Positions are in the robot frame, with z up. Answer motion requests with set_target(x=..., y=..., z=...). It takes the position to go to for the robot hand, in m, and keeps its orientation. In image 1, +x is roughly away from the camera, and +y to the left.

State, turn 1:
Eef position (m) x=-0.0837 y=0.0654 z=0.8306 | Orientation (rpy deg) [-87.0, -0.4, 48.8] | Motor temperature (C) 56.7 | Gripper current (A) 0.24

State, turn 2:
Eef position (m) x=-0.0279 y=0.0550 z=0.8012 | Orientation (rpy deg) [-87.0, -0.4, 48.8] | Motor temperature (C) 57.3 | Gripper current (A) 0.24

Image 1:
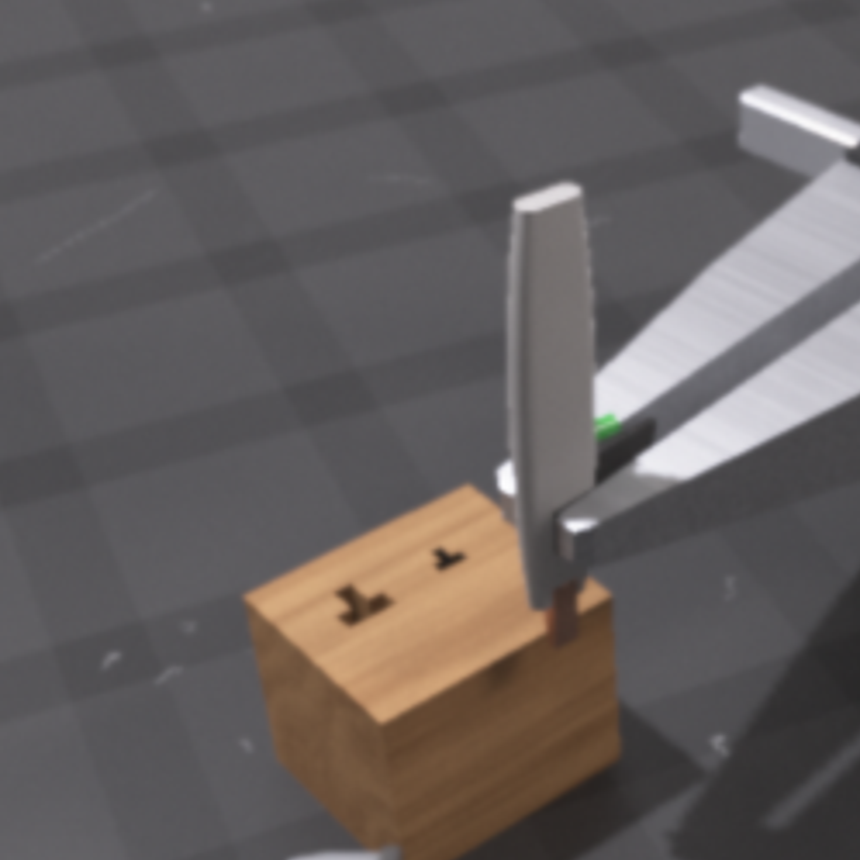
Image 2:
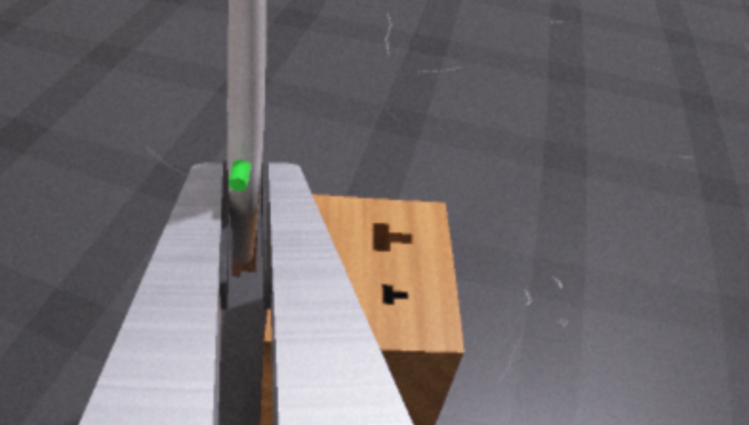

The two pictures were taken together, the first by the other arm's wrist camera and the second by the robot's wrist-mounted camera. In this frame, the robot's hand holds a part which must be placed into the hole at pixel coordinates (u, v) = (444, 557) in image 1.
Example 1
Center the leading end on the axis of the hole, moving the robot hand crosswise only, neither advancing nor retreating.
set_target(x=-0.0074, y=0.0726, z=0.8012)
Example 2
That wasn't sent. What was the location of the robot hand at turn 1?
x=-0.0837 y=0.0654 z=0.8306
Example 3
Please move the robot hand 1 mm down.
set_target(x=-0.0279, y=0.0550, z=0.8002)
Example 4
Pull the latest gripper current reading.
0.24 A
